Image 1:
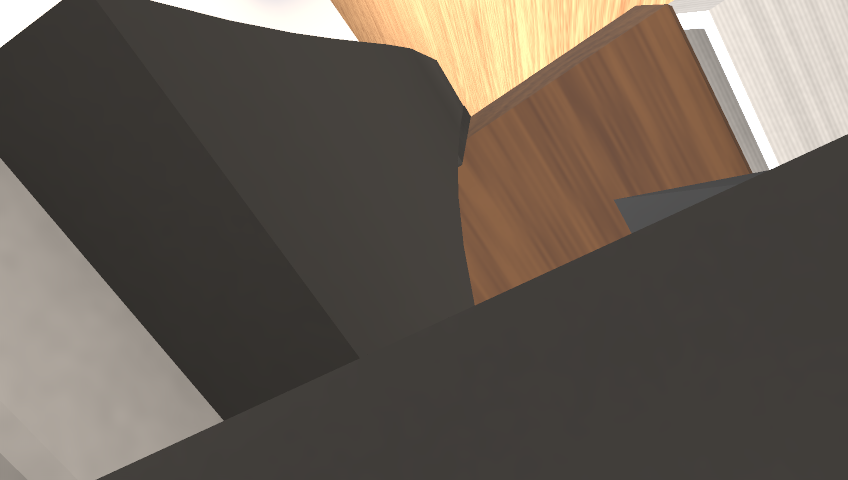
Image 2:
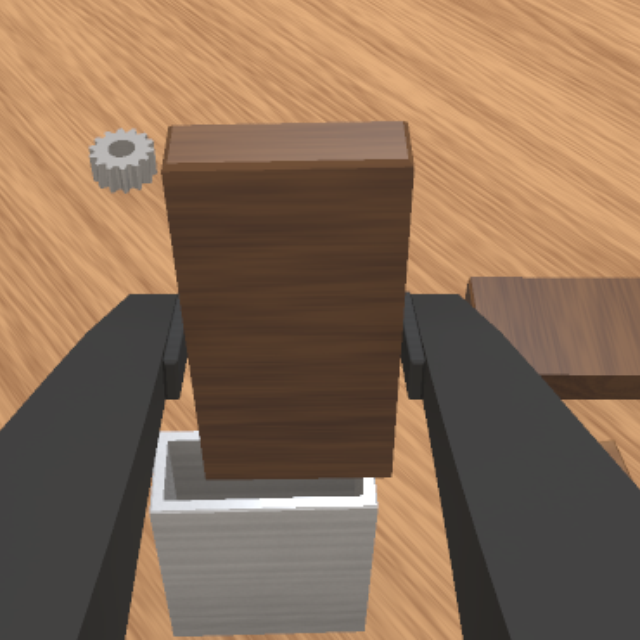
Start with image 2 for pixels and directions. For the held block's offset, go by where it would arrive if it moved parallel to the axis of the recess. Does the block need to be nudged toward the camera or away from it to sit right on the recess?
Toward it
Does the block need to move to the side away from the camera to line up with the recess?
No
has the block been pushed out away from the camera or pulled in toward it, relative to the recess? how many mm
pushed out away from the camera, 1.6 mm
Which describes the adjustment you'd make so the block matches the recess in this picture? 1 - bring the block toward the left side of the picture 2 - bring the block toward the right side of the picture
1
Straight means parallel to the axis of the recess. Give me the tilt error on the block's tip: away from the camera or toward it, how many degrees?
Toward the camera, 2°
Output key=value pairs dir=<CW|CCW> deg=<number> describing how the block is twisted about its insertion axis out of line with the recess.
dir=CW deg=2
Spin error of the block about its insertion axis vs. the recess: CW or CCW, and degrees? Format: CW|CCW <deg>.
CW 2
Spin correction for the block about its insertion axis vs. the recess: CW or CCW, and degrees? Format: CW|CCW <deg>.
CCW 2
